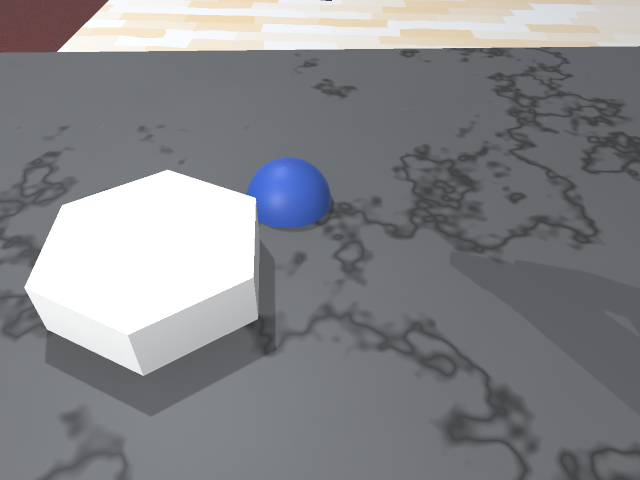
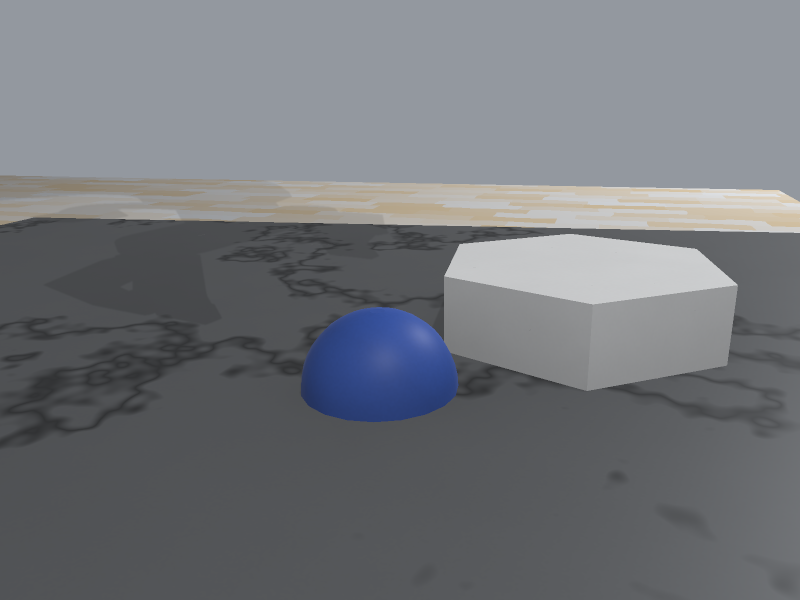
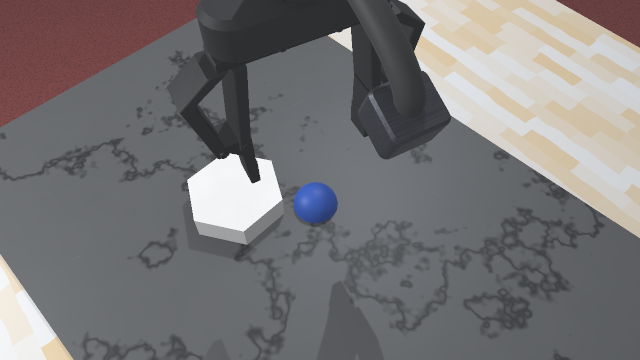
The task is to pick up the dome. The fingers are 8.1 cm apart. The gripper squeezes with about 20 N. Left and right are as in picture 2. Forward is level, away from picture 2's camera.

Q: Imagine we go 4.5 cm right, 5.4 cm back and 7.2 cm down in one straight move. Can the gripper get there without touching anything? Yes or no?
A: Yes
